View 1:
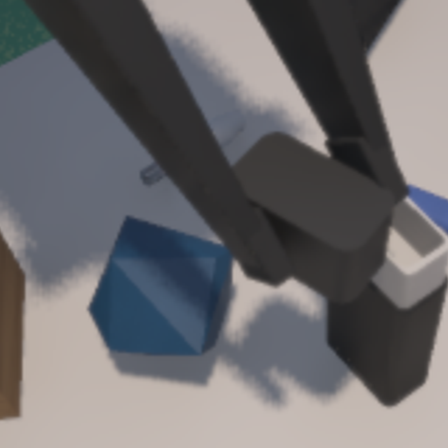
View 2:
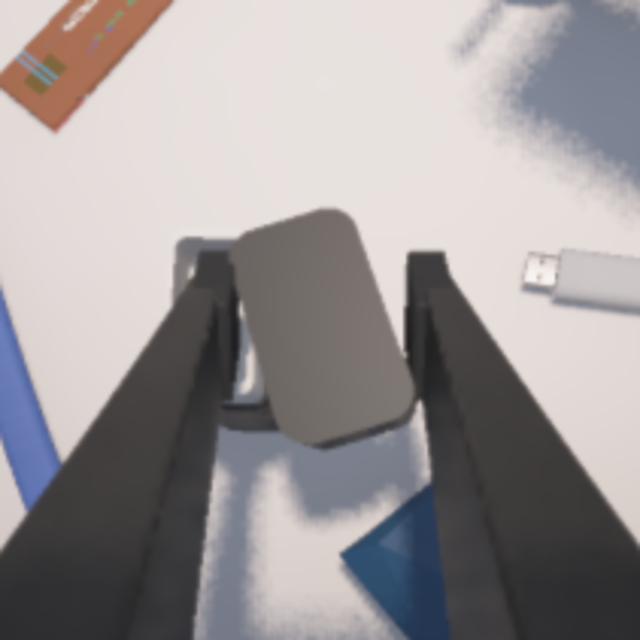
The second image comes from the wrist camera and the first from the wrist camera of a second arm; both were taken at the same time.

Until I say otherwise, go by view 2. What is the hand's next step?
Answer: Tilt the grasped lid's rear end 3° right, pivoting on its leading end. Turn it 17° clockwise, as seen from its rear end. Shift the grasped lid 19.1 mm left and 5.5 mm up in the image. Then guide it straight on.
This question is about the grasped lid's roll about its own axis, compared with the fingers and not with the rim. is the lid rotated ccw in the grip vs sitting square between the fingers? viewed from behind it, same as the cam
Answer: yes
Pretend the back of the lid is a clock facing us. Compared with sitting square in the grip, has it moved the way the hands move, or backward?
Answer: It has moved backward, 17°.
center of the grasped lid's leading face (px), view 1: (308, 245)
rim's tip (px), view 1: (391, 220)
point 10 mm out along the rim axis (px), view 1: (394, 191)
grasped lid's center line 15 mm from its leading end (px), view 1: (310, 200)
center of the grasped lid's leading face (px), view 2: (332, 343)
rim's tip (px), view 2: (209, 309)
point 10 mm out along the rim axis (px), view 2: (198, 296)
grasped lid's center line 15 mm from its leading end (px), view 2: (321, 327)
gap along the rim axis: 0.9 mm
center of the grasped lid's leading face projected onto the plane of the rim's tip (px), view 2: (333, 344)
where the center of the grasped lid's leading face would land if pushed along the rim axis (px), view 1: (308, 247)
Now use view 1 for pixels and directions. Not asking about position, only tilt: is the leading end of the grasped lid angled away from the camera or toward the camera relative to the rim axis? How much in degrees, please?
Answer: toward, 2°
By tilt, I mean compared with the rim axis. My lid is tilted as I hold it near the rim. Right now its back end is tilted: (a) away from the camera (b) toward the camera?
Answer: a
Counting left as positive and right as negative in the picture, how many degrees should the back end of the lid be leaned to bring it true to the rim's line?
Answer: 2°
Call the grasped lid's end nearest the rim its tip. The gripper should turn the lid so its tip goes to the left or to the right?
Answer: So the tip goes to the right.
